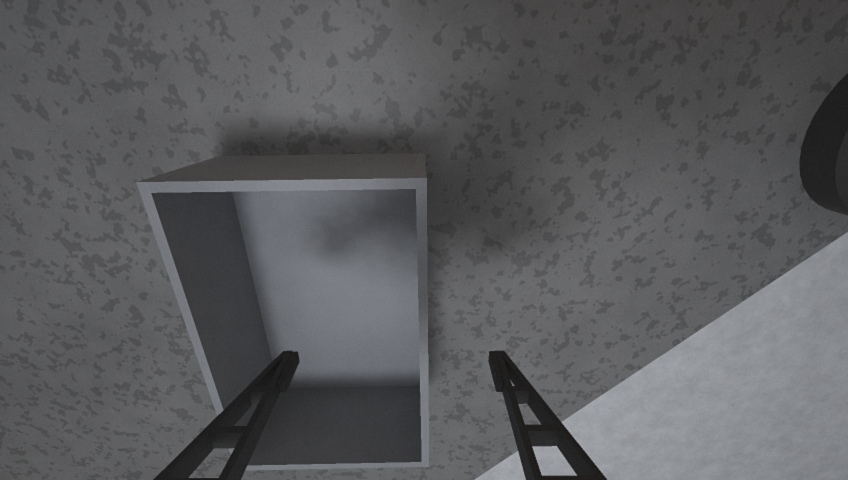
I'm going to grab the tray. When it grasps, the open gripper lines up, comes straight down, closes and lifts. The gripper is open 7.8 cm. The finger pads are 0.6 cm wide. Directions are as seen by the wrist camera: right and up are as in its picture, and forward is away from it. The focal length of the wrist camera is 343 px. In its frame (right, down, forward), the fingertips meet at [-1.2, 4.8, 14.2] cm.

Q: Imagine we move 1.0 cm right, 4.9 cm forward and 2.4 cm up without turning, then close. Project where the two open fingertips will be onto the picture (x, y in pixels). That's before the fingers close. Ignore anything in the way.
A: [348, 283] and [489, 283]

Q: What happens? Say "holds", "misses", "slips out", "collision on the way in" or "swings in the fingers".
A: holds

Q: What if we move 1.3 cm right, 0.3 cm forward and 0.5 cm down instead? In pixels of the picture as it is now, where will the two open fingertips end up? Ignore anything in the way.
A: [333, 365] and [518, 364]

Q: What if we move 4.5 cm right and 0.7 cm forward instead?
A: [408, 350] and [588, 350]
